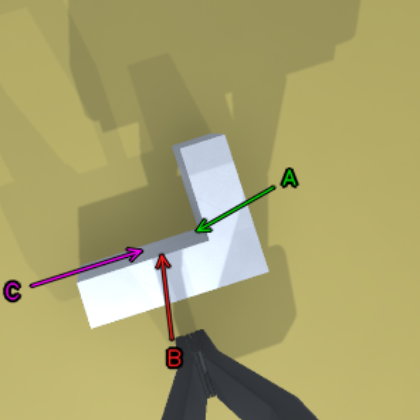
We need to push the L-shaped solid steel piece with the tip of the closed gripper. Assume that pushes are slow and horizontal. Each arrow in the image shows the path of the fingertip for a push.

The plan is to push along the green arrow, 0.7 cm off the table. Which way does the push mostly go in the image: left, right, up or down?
left

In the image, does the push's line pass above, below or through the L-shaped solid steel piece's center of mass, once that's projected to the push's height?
Through it

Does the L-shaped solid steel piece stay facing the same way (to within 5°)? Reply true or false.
true
